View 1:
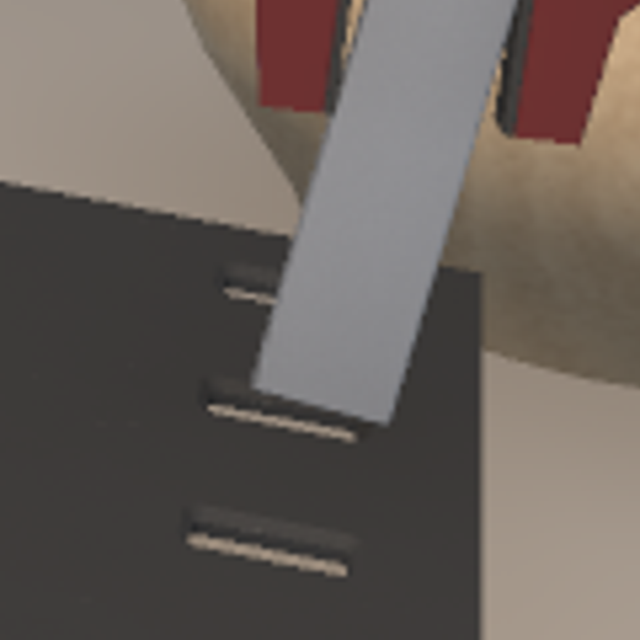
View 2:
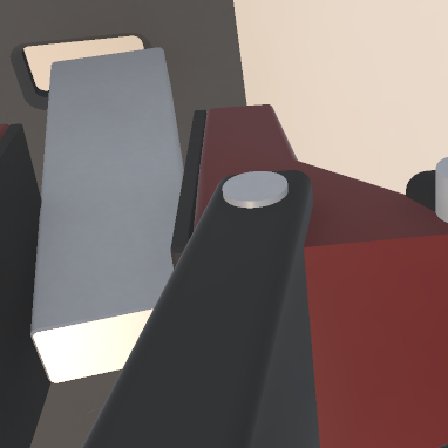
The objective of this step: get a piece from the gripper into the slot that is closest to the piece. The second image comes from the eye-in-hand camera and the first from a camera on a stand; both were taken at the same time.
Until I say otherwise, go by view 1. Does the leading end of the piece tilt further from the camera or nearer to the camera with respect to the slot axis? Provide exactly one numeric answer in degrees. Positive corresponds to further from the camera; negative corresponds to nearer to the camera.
-5
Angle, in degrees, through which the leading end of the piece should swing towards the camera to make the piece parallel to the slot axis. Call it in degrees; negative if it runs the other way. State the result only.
-5
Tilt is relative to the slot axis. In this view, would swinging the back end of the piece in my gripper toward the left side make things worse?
No
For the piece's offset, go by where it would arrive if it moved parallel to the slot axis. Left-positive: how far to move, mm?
3.3 mm
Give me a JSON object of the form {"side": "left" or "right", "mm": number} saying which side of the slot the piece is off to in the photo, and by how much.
{"side": "right", "mm": 3.3}
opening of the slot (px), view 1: (285, 407)
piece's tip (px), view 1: (320, 398)
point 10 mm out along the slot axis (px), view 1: (304, 317)
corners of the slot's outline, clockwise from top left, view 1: (212, 379), (360, 408), (358, 436), (208, 407)
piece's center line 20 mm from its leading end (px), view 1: (375, 215)
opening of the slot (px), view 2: (87, 72)
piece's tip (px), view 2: (112, 77)
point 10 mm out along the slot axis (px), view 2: (82, 117)
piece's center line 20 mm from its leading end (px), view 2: (116, 163)
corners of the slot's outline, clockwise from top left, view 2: (18, 52), (140, 39), (152, 90), (36, 103)
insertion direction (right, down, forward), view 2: [-0.20, -0.67, 0.72]
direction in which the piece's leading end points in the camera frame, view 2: [-0.27, -0.59, 0.76]
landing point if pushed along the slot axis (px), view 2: (113, 69)
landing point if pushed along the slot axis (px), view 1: (317, 414)
